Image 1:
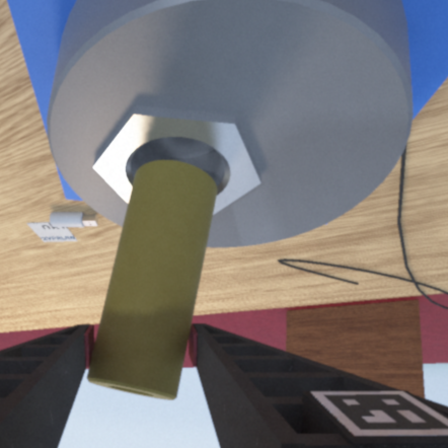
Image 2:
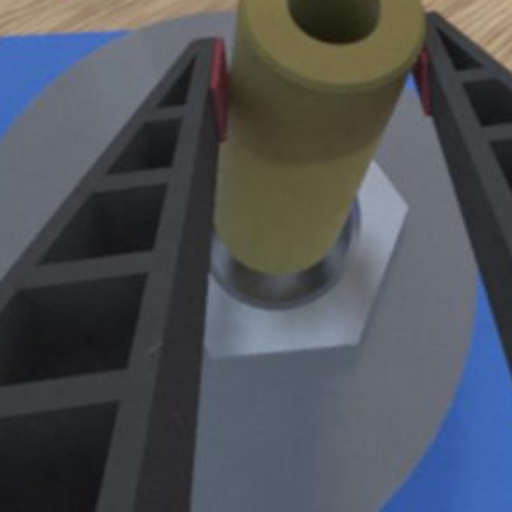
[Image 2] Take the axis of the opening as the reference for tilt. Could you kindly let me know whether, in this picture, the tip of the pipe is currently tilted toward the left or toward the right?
The tip is tilted toward the left.

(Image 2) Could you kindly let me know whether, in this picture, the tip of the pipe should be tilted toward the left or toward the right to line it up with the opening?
The tip should be tilted toward the right.

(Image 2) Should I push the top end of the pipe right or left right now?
Left

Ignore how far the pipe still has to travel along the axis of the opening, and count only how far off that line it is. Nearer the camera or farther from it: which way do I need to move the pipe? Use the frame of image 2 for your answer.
Nearer the camera.

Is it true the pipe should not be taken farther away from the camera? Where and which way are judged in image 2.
Yes

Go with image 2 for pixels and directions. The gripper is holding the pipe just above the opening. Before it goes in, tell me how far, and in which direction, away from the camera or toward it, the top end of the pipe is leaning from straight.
4.5 degrees, away from the camera

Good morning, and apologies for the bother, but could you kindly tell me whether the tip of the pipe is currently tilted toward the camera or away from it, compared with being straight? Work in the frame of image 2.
Toward

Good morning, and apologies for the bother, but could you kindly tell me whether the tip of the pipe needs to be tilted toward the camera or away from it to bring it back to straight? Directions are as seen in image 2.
Away
